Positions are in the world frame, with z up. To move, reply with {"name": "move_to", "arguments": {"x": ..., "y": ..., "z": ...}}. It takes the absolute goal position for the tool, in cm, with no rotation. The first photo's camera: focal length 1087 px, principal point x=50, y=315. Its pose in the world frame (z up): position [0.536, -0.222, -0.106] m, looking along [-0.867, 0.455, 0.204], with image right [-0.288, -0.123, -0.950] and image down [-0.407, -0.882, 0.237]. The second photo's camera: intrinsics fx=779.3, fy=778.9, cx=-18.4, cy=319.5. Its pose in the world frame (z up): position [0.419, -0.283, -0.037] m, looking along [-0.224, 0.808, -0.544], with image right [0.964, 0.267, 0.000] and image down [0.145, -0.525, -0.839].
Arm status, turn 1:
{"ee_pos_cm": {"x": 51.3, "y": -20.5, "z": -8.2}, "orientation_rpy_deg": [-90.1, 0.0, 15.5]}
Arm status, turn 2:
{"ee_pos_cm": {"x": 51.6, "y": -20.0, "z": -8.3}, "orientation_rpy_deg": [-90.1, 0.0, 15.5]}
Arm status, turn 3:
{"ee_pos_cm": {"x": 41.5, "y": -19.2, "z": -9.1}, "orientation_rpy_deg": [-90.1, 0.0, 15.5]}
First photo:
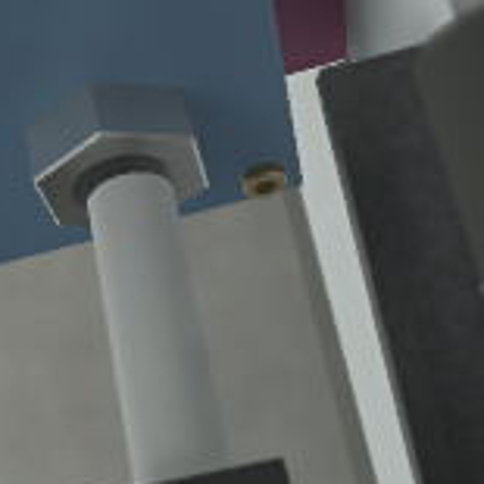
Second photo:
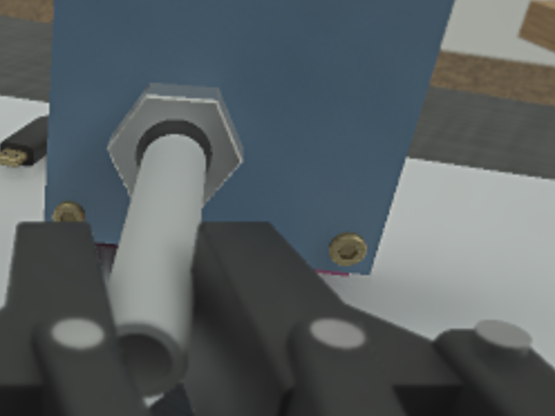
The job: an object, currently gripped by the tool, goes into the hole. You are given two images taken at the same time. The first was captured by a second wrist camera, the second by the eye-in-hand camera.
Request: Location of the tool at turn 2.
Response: {"x": 51.6, "y": -20.0, "z": -8.3}
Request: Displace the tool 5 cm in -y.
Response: {"name": "move_to", "arguments": {"x": 41.5, "y": -24.2, "z": -9.1}}
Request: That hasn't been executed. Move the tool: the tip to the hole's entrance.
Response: {"name": "move_to", "arguments": {"x": 41.5, "y": -19.0, "z": -9.0}}
